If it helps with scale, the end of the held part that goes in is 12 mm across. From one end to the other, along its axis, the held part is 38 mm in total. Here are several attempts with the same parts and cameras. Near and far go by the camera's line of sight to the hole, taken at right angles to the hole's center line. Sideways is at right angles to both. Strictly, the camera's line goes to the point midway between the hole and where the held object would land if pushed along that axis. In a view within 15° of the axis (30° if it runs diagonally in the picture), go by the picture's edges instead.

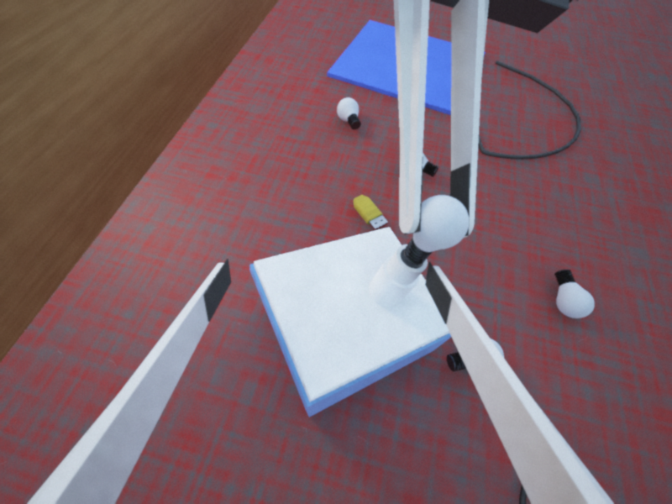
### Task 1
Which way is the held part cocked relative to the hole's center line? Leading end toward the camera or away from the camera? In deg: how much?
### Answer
0.0 degrees

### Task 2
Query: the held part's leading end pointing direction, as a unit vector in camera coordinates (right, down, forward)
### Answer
[-0.25, 0.57, 0.78]

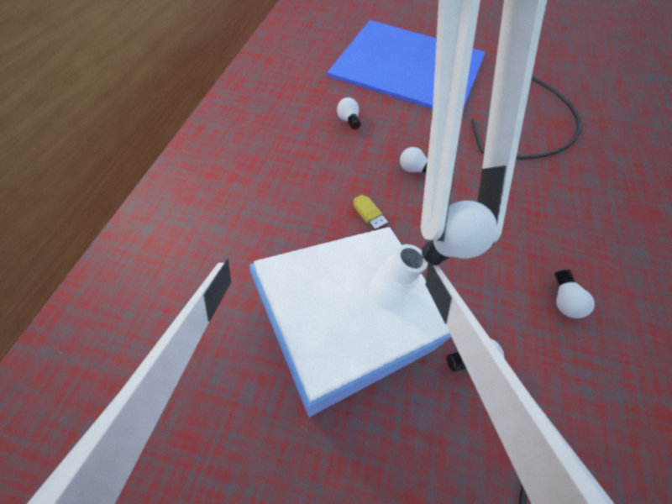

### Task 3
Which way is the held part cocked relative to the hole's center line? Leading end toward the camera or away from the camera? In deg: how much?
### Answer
7.7 degrees away

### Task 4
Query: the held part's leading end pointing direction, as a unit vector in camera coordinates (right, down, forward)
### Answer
[-0.27, 0.40, 0.87]

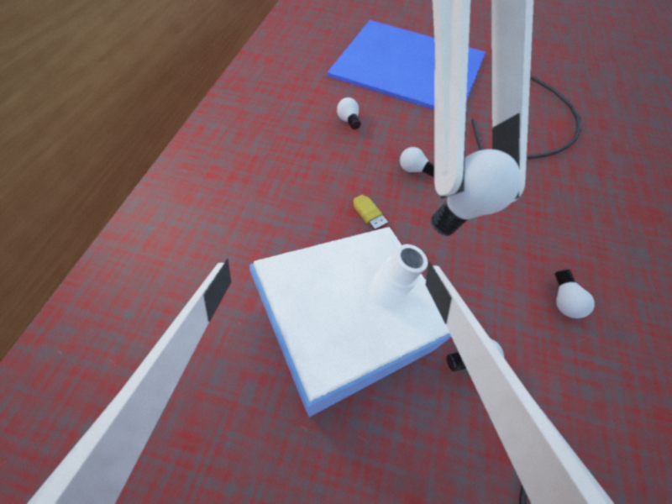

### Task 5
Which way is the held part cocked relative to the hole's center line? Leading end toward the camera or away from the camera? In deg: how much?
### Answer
5.0 degrees toward

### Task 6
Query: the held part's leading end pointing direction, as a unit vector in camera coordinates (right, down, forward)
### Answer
[-0.38, 0.55, 0.74]

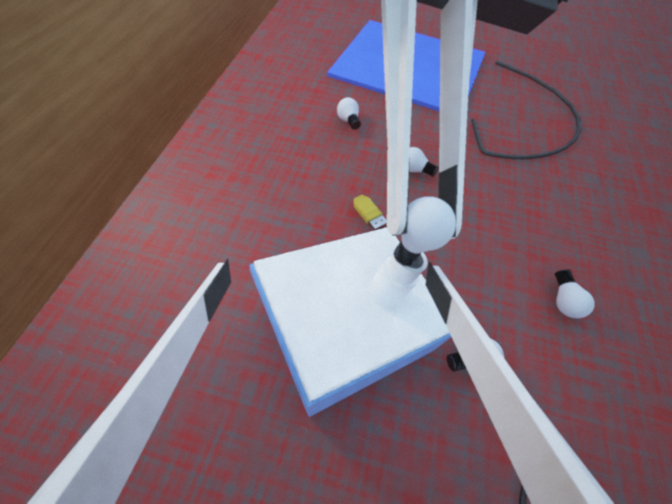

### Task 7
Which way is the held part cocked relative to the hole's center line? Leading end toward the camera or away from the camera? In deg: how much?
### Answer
0.8 degrees away

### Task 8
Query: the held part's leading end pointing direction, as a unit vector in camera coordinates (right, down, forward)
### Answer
[-0.23, 0.57, 0.79]

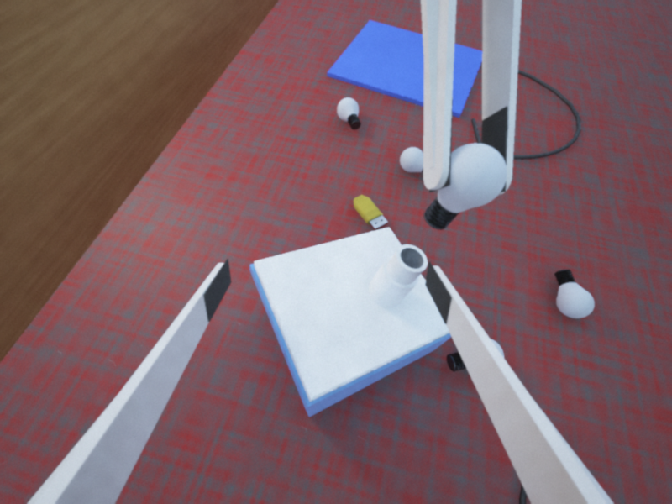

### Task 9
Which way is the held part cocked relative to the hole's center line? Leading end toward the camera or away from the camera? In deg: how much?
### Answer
1.7 degrees toward

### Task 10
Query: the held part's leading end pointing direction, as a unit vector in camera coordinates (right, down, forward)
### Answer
[-0.30, 0.56, 0.77]

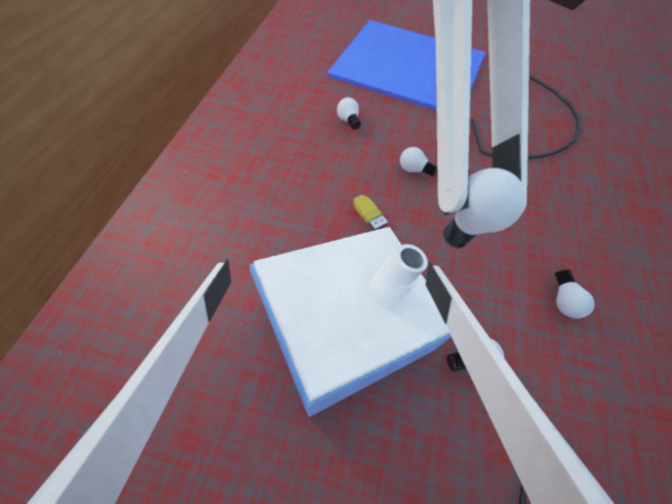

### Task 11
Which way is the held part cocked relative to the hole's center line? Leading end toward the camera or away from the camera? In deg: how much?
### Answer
6.9 degrees away

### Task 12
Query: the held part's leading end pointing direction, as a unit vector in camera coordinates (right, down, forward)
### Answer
[-0.19, 0.49, 0.85]

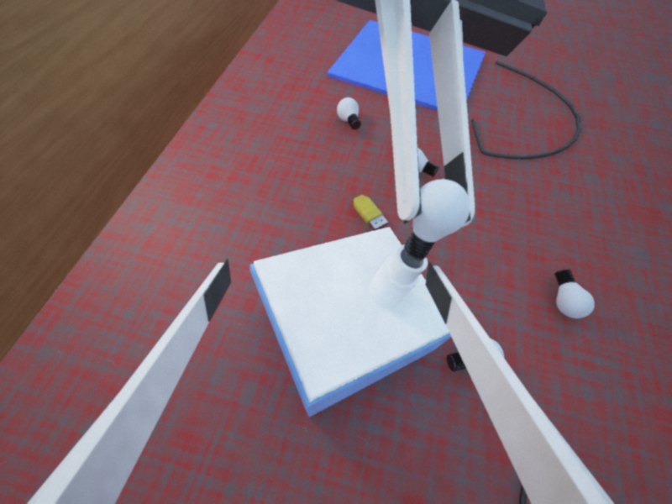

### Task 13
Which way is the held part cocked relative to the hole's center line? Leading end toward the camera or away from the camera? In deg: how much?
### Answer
10.1 degrees toward

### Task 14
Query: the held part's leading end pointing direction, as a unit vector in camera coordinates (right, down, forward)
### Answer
[-0.26, 0.72, 0.64]

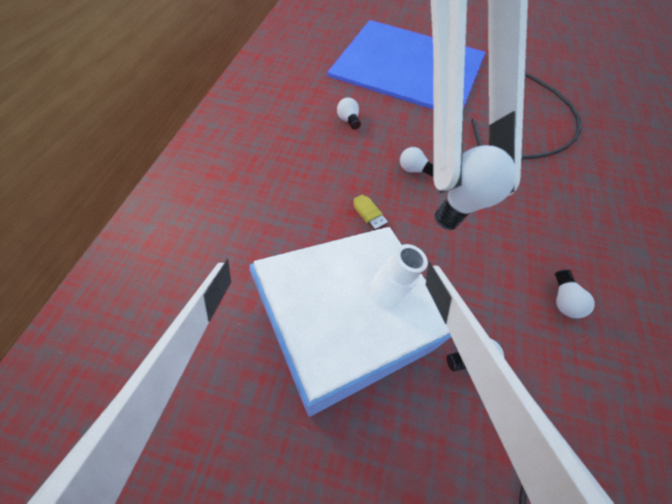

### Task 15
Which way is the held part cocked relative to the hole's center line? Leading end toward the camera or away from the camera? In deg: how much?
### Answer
1.1 degrees toward

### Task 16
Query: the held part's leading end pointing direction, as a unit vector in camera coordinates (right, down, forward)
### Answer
[-0.28, 0.57, 0.77]
